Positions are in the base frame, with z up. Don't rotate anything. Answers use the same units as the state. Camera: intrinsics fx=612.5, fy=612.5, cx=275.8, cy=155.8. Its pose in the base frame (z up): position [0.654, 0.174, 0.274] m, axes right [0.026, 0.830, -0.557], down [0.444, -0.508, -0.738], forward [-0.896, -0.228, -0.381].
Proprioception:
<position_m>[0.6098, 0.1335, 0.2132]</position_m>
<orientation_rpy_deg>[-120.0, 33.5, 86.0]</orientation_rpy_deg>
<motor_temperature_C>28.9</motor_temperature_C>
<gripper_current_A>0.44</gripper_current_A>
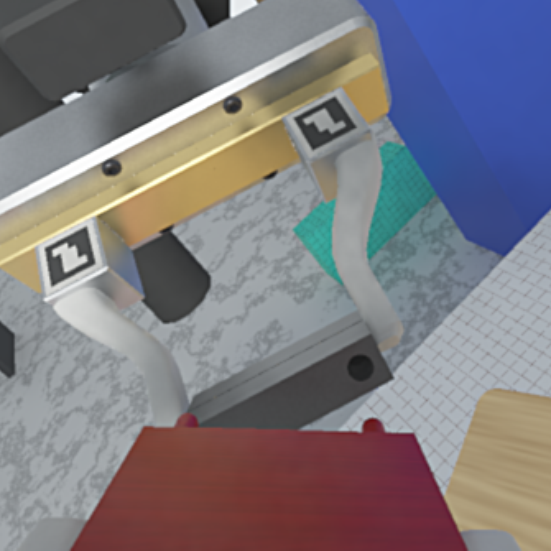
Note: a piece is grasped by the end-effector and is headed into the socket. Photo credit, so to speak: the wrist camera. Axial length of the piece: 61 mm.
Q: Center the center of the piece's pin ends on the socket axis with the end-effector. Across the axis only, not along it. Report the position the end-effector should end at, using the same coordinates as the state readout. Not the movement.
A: [0.6098, 0.1343, 0.2128]
